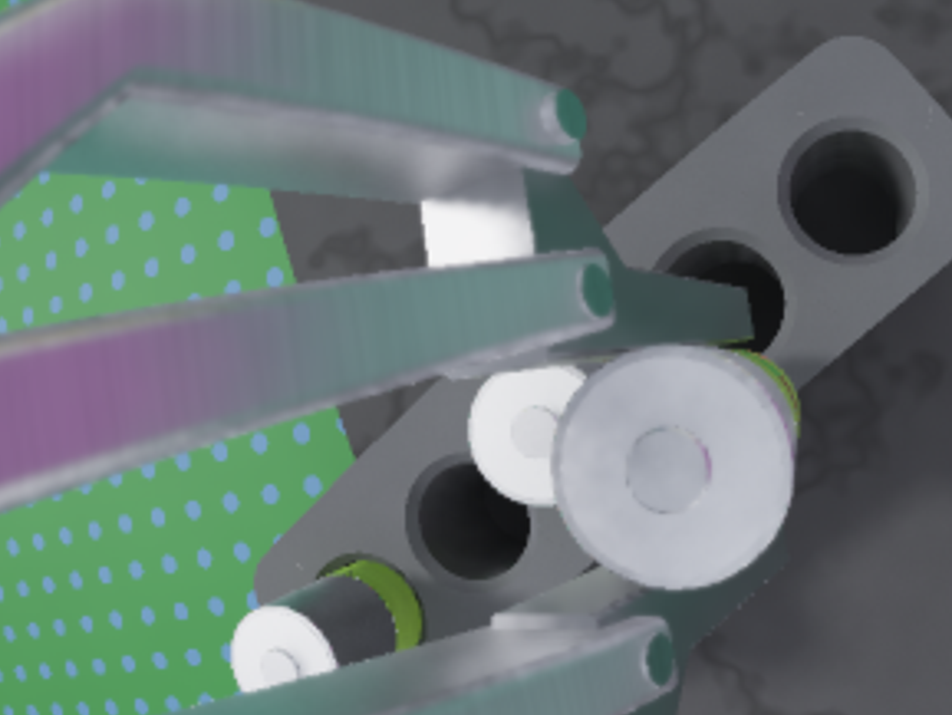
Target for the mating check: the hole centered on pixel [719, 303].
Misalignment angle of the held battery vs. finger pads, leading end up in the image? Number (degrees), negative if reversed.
0
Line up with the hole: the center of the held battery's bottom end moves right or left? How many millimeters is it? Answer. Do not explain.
3 mm left
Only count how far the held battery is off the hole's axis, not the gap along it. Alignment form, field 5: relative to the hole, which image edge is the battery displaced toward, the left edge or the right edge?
Right edge
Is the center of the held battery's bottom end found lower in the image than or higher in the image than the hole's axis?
lower
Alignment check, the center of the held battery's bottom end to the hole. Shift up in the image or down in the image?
up
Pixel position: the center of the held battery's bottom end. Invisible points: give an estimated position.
(733, 415)
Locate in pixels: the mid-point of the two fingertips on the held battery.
(724, 432)
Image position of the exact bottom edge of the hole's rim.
(719, 368)
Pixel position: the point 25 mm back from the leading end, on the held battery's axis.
(719, 427)
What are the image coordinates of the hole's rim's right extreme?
(784, 303)
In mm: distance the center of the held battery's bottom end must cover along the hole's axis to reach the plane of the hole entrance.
Unclear when looking along the axis: probably 0 to 13 mm. A side view would settle it.
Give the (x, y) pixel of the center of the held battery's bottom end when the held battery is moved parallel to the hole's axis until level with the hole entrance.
(738, 411)
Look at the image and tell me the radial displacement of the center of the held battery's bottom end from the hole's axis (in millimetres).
19
